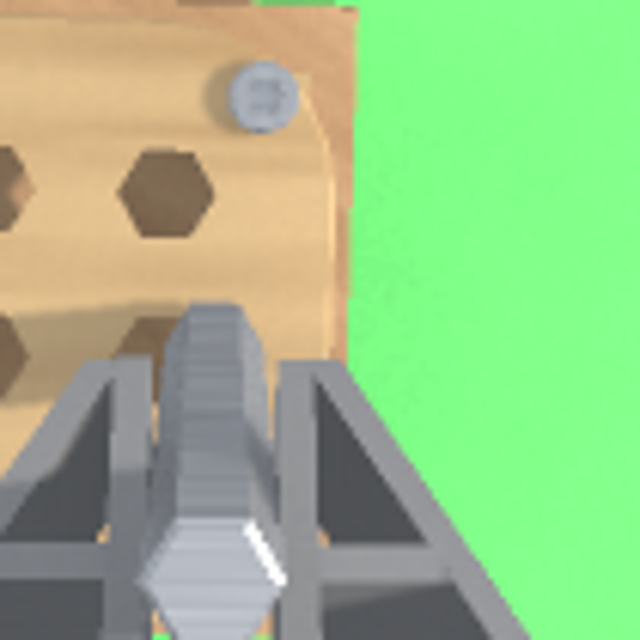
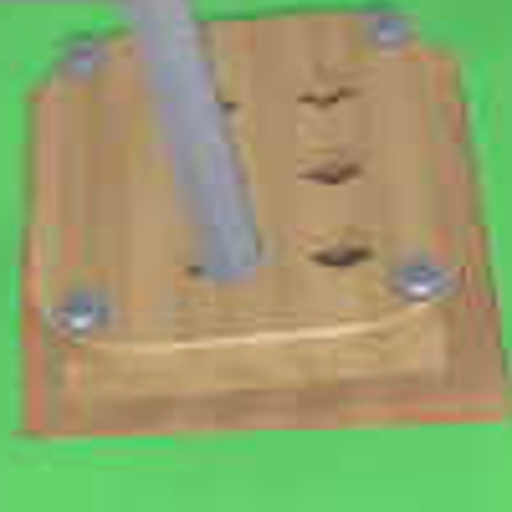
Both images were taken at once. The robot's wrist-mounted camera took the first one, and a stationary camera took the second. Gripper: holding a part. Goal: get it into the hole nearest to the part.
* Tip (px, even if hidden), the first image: [214, 343]
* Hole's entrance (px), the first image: [160, 361]
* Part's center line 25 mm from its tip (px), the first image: [213, 414]
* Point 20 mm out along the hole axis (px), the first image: [165, 380]
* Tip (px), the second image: [233, 265]
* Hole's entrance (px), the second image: [218, 258]
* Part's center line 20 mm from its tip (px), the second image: [186, 103]
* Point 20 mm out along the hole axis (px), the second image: [197, 98]
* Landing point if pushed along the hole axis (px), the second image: [235, 281]
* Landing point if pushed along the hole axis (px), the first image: [213, 342]
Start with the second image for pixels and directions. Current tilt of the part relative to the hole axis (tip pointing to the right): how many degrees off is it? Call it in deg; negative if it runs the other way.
7
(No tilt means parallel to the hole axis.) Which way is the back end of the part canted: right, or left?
It's canted left.
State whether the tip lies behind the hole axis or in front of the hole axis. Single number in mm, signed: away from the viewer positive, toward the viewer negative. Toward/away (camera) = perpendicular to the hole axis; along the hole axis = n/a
-3.8
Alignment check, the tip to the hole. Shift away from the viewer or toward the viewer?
Away
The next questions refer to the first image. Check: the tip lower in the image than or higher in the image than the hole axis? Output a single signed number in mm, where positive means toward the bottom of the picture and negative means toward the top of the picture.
-1.4
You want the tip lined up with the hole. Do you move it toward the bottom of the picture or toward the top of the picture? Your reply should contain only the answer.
Down
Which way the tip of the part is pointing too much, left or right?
It points too much to the right.
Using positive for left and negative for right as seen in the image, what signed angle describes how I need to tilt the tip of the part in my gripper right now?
2°
